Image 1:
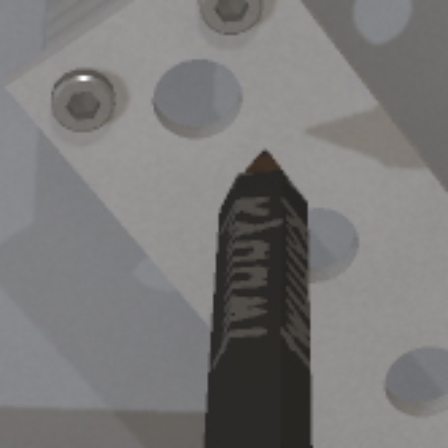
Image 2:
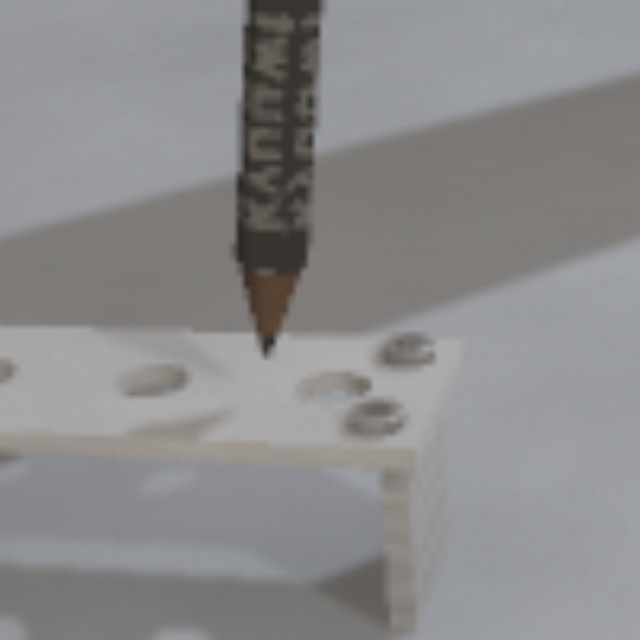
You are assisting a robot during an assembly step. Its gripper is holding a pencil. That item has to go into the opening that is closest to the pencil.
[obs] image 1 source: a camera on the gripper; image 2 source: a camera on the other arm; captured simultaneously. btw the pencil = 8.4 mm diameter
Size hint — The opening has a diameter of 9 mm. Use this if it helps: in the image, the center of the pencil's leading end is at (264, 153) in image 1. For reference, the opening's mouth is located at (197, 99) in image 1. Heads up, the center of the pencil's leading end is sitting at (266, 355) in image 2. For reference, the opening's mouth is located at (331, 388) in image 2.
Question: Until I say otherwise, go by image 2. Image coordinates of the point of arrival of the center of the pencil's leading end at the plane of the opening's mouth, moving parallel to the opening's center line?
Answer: (269, 397)

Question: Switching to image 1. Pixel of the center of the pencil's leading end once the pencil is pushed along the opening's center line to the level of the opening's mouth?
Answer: (259, 127)

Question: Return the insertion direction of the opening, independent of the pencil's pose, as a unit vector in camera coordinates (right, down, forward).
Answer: [-0.11, -0.35, 0.93]

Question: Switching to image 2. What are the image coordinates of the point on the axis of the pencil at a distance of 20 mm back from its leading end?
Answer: (274, 187)

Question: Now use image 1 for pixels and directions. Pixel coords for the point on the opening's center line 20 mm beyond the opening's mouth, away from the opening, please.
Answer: (212, 203)

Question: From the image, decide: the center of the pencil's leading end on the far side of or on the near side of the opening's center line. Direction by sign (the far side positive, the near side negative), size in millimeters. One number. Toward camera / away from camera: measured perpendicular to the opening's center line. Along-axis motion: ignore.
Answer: 4.4

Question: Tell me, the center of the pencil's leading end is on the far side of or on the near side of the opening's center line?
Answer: Far side

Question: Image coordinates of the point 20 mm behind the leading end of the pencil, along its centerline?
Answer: (262, 253)

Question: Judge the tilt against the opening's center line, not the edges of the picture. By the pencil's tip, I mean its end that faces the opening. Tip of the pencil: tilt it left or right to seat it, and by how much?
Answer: Left by 6°

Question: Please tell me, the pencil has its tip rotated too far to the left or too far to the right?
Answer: Too far to the right.

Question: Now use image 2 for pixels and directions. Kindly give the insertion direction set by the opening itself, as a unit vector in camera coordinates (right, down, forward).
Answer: [0.06, 0.93, 0.36]

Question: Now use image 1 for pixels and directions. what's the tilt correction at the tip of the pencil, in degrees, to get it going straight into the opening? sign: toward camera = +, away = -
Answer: +4°

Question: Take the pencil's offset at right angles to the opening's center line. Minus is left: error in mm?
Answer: 5.7 mm

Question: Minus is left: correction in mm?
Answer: -5.7 mm

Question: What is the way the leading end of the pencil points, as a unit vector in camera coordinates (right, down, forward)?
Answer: [-0.01, -0.30, 0.95]

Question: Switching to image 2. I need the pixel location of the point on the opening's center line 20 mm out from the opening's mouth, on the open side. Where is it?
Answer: (319, 224)

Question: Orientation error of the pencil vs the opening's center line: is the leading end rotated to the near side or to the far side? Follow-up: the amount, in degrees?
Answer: 1 degree to the near side

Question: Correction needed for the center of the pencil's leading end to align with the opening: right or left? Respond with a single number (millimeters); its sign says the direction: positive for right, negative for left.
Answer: 7.1

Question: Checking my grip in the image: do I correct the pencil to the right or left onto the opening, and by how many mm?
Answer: Right, 7.1 mm
